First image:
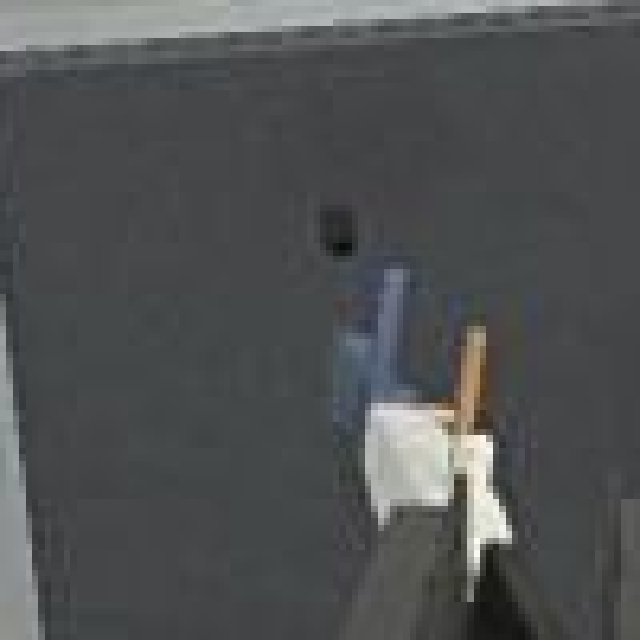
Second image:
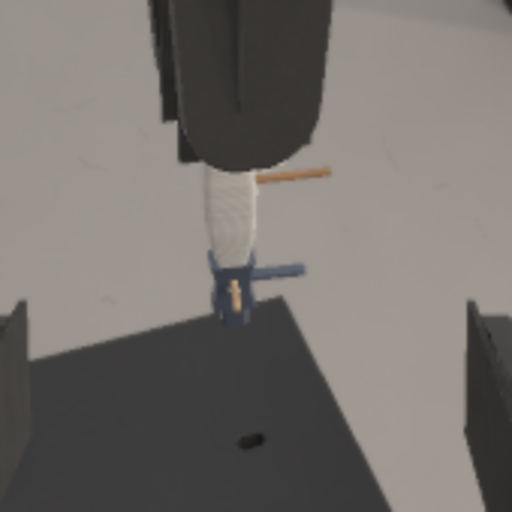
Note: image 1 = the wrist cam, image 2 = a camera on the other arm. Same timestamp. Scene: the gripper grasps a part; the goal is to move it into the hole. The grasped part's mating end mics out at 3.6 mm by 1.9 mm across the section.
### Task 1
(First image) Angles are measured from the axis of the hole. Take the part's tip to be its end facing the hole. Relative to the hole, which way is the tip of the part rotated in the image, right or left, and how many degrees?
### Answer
Left, 11 degrees
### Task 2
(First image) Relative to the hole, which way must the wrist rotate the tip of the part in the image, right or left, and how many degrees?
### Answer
Right, 11 degrees
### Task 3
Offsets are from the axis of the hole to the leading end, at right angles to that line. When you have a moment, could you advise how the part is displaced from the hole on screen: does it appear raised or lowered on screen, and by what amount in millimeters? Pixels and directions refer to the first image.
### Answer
Lowered, 2.3 mm
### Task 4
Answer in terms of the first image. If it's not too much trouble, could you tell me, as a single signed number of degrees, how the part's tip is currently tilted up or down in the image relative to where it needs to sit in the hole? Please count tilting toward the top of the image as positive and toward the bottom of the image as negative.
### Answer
+4°
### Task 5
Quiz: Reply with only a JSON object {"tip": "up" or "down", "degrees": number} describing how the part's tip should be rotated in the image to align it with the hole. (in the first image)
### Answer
{"tip": "down", "degrees": 4}
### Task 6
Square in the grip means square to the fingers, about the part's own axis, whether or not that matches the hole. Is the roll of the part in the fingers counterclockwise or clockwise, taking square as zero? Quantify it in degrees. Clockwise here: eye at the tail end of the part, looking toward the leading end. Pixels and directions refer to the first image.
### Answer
Hard to tell from this view: somewhere between 17 degrees clockwise and 14 degrees counterclockwise. A closer look or another angle would help.
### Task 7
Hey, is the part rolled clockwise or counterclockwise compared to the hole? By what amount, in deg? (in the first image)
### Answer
Can't tell exactly from this view: probably between 27 degrees clockwise and 4 degrees counterclockwise. I'd look again from closer, or from another side.
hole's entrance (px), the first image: [338, 232]
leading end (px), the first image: [340, 353]
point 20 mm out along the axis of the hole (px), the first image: [339, 300]
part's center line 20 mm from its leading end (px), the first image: [405, 460]
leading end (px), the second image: [234, 321]
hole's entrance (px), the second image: [250, 440]
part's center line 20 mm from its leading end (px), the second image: [230, 235]
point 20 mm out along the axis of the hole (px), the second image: [250, 345]
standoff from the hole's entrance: 25.5 mm
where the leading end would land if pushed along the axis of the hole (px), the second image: [235, 444]
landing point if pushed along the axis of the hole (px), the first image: [339, 261]
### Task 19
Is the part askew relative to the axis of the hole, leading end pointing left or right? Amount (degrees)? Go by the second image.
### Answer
1 degree right
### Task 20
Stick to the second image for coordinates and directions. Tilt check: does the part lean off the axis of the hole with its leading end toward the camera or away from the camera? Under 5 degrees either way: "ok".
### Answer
away
